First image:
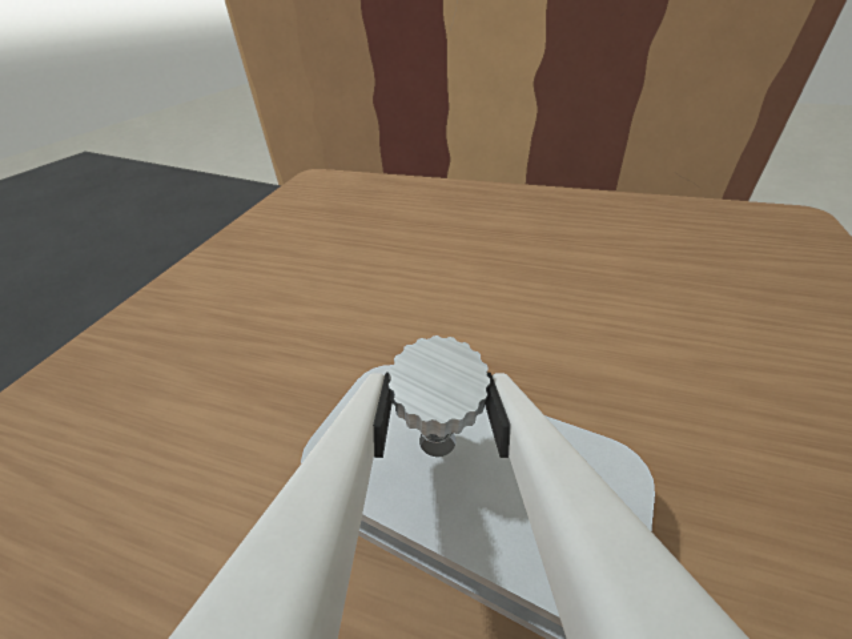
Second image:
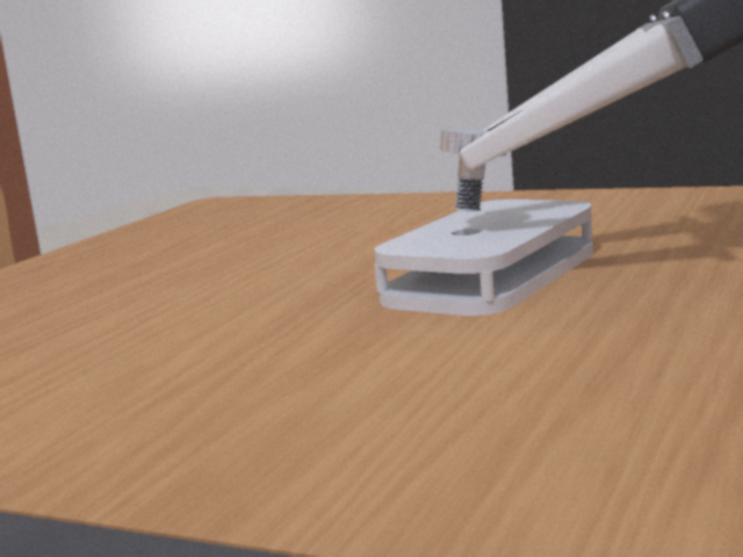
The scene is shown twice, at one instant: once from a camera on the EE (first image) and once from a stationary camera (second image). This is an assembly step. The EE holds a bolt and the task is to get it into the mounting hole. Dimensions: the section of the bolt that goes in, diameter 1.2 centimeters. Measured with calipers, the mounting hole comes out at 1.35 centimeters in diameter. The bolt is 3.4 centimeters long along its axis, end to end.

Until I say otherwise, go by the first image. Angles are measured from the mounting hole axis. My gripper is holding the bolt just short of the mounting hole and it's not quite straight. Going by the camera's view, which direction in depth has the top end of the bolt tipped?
Toward the camera
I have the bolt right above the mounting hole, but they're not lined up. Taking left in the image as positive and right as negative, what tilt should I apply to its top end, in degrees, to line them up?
2.6°
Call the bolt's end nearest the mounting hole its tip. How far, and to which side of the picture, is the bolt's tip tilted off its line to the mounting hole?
2.6° to the left
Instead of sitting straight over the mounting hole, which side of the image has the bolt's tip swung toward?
Left
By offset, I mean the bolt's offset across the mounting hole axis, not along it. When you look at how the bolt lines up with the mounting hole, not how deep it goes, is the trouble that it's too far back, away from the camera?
No
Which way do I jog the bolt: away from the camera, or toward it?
away
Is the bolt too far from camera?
No
